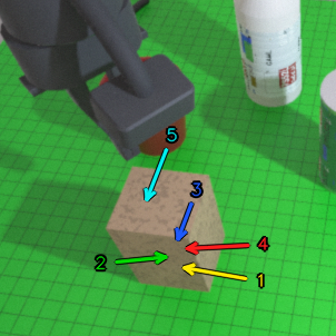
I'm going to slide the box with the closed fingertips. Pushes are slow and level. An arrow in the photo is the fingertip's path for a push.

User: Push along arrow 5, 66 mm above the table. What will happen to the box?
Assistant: It slides, and turns counterclockwise by about 20° (seen from above).

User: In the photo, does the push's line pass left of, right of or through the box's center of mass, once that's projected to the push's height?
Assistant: Left of it

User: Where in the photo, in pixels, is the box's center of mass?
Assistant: (172, 232)

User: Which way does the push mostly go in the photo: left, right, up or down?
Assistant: down

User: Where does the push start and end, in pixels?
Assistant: From (166, 149) to (146, 199)
